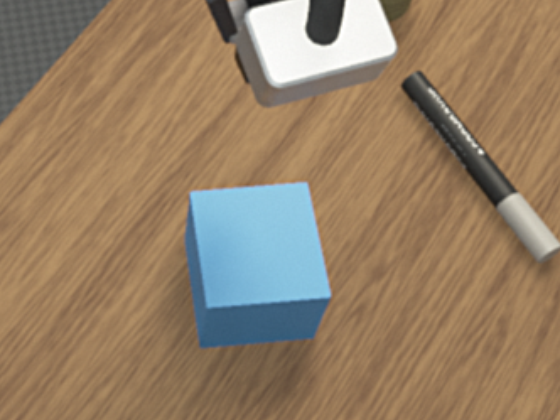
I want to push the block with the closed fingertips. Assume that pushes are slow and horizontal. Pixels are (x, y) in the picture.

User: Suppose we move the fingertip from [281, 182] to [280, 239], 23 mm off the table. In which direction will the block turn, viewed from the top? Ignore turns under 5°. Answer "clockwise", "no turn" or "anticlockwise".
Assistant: clockwise
